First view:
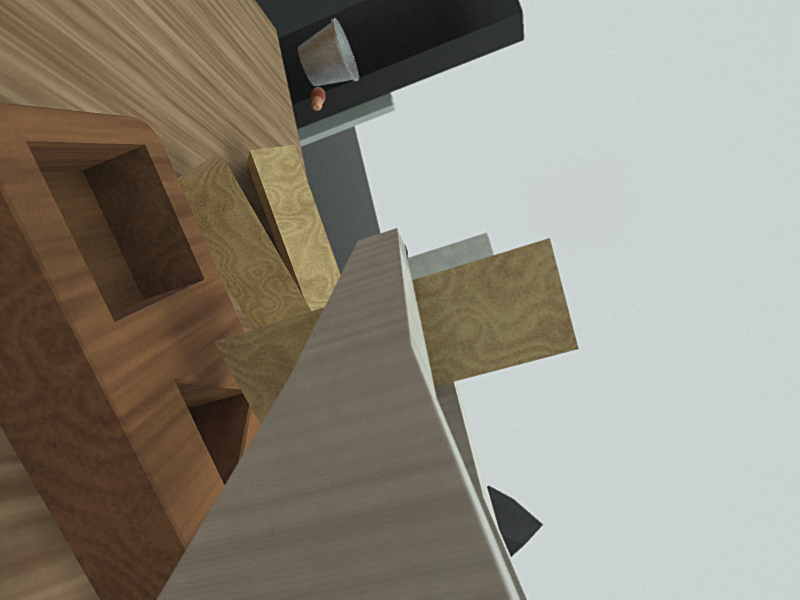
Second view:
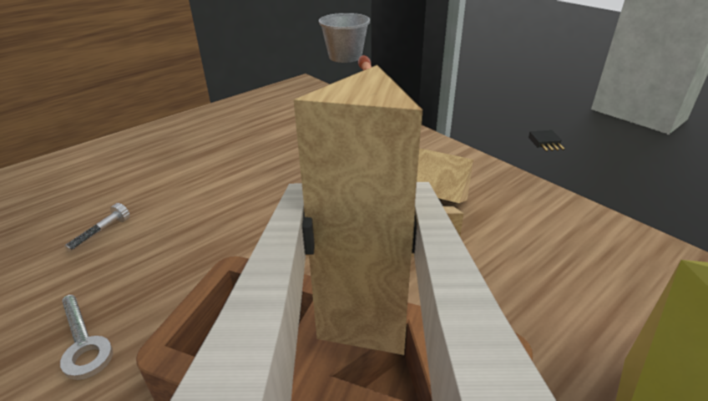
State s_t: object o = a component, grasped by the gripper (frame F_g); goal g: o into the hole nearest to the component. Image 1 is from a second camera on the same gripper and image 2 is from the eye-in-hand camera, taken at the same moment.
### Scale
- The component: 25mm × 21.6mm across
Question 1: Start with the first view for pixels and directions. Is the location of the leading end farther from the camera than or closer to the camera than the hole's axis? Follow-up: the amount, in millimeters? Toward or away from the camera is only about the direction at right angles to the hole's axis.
Farther, 0.1 mm
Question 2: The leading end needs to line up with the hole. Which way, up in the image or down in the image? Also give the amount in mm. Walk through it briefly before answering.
Leading end at (251, 371), hole at (224, 422)
Gap along the axis ≈ 10.1 mm
Pushed straight in, it lands at (214, 381)
Its miss has a component of 42.1 px up in the image
Scale that way ≈ 4.17 px/mm
Offset = 42.1 / 4.17 = 10.1 mm
So: Down, 10.1 mm
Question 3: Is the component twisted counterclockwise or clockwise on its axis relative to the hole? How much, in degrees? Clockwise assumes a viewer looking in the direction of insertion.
Counterclockwise, 8 degrees
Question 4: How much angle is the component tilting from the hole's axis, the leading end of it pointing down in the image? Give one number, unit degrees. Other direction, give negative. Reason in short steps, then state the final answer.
Leading end at (251, 371)
50 mm back along its center line: (452, 312)
If it were straight, that would be at (452, 312)
The difference has a component of 0.0 px down in the image
At about 4.59 px/mm, that's 0.0 / 4.59 = 0.0 mm
Its rear end leans asin(0.0 / 50) = 0° that way
So: 0
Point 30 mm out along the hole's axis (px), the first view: (338, 392)
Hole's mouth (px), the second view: (391, 366)
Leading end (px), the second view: (364, 326)
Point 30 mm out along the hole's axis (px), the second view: (395, 296)
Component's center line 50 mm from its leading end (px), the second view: (364, 184)
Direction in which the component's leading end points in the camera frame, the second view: [0.02, 0.81, 0.58]
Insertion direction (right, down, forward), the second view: [0.02, 0.81, 0.58]
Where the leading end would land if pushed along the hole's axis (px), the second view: (364, 348)
